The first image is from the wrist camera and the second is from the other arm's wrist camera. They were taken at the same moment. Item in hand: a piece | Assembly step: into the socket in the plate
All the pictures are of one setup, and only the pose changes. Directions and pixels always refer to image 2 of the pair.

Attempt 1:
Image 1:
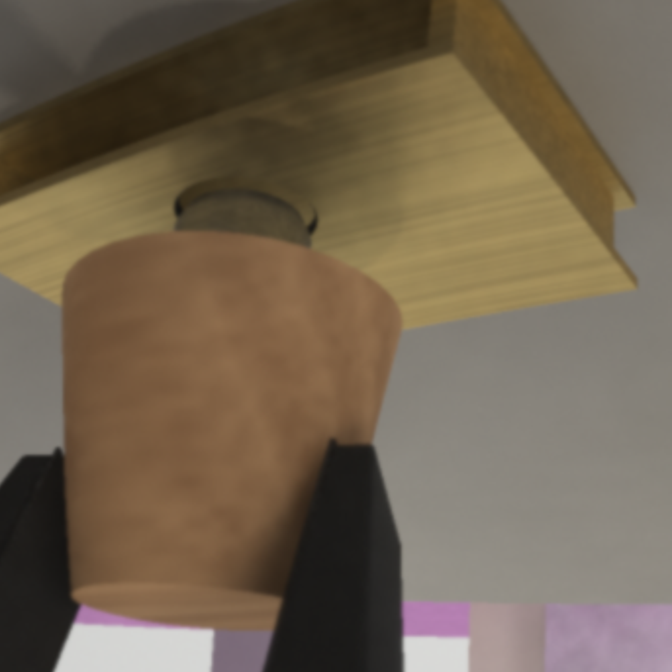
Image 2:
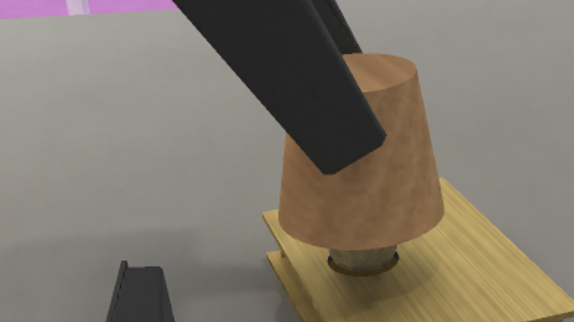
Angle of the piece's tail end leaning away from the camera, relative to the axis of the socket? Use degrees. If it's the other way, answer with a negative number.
0
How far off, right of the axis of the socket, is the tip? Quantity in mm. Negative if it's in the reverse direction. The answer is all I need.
0
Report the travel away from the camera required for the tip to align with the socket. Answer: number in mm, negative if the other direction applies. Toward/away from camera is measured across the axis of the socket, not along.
0
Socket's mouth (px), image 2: (363, 258)

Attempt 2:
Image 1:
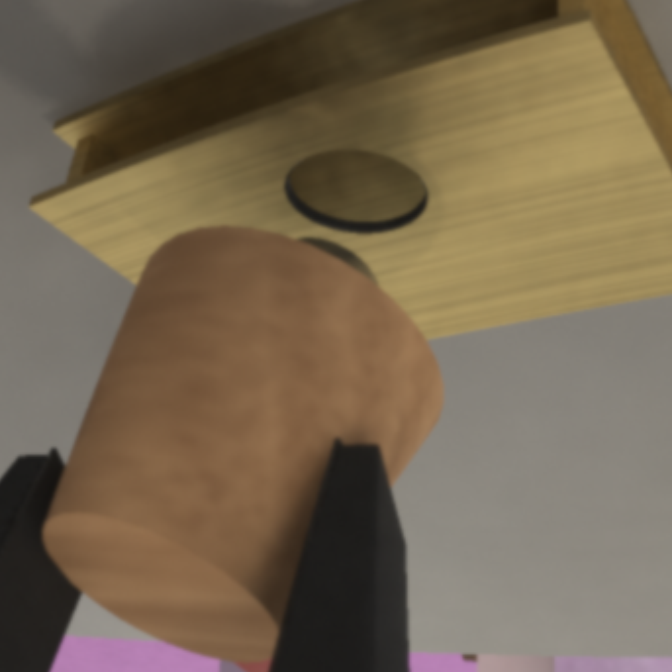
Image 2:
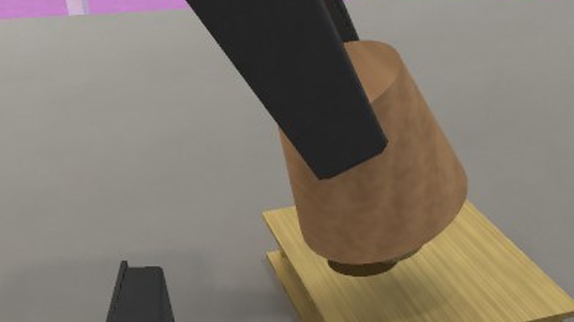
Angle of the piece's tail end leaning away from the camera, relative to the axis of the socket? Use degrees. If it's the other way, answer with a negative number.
-14
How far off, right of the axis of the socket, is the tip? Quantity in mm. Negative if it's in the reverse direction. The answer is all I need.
9
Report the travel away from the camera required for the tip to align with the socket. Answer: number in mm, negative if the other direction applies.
5
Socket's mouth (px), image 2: (363, 258)

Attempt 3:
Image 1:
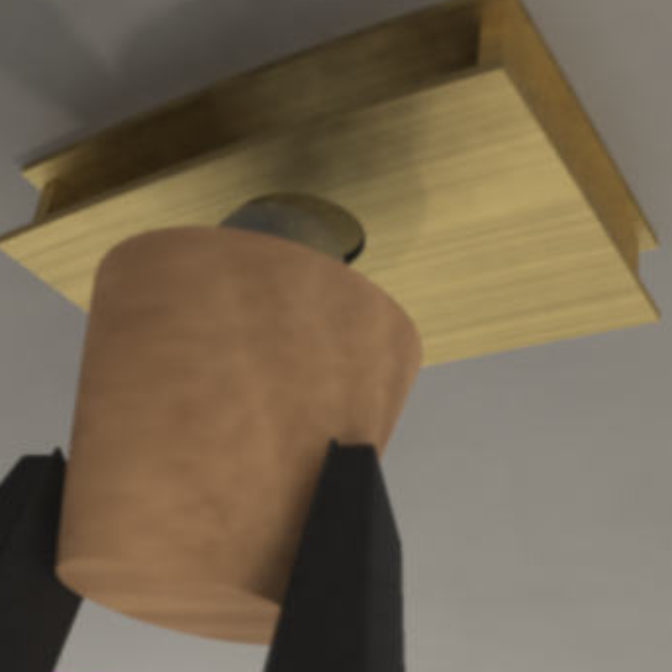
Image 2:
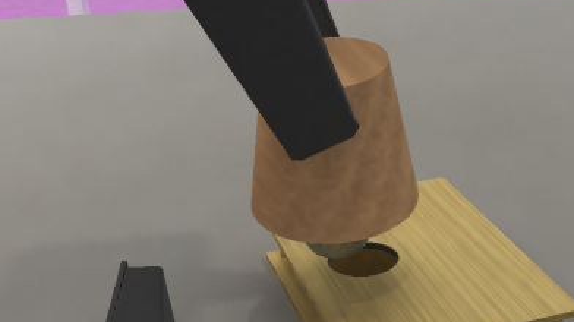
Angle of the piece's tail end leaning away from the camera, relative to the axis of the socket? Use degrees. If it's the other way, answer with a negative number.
-6
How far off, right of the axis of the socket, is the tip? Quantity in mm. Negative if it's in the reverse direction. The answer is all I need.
-6
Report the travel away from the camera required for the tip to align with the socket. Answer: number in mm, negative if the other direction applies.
-1
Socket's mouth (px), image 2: (363, 258)
